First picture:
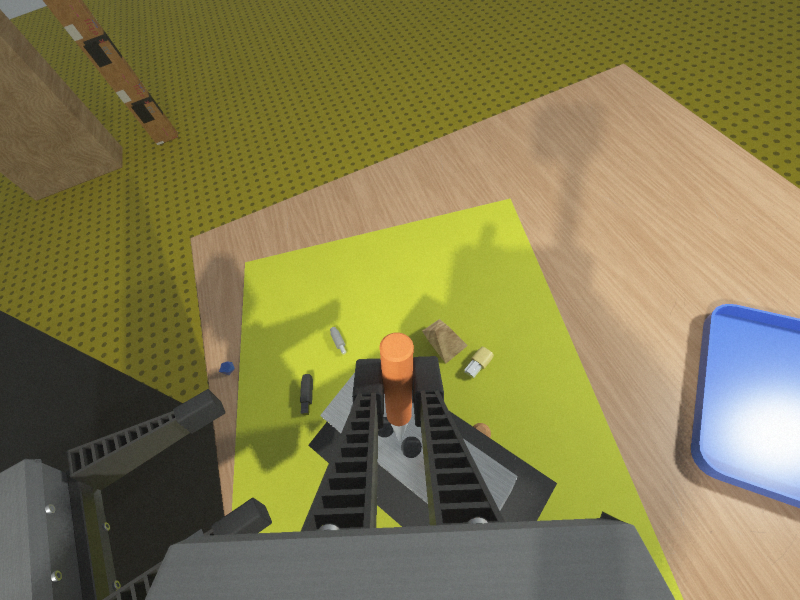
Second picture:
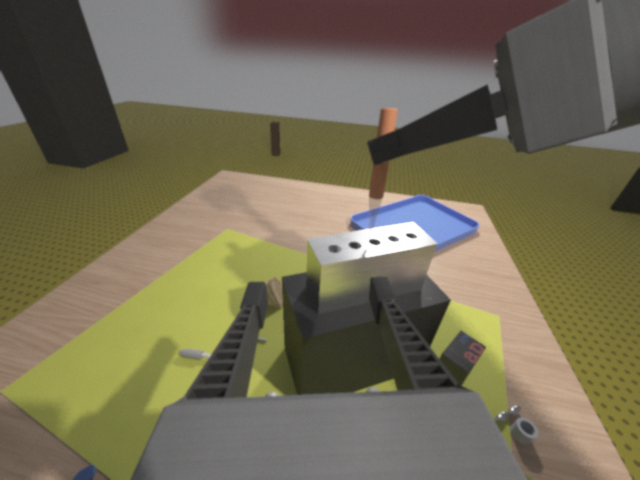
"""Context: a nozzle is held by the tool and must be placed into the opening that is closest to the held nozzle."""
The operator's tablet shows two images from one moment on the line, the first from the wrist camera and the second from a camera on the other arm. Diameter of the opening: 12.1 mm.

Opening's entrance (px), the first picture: [411, 447]
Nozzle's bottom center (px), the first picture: [399, 439]
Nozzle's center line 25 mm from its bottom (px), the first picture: [399, 423]
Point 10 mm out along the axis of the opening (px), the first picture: [408, 443]
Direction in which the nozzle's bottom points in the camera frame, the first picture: [0.01, 0.59, 0.81]
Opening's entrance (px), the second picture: [374, 241]
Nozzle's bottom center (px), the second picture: [369, 238]
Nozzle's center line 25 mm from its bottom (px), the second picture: [373, 211]
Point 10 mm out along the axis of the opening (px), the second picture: [376, 232]
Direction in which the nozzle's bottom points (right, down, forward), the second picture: [-0.06, 0.91, 0.42]
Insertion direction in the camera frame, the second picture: [-0.05, 0.82, 0.57]
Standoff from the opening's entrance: 5.7 mm
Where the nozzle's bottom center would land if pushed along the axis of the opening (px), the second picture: [368, 243]
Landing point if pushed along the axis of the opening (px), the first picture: [401, 441]

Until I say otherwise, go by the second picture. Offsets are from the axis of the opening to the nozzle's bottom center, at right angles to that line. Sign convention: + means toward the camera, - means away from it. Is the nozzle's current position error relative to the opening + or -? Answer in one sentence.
The error is +.

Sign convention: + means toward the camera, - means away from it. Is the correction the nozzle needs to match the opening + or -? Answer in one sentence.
The correction is -.

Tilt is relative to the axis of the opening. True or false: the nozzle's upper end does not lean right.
true

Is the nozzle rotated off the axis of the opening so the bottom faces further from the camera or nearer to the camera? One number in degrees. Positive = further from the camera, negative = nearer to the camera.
-10

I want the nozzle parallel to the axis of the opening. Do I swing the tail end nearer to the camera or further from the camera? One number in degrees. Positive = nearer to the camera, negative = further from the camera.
10
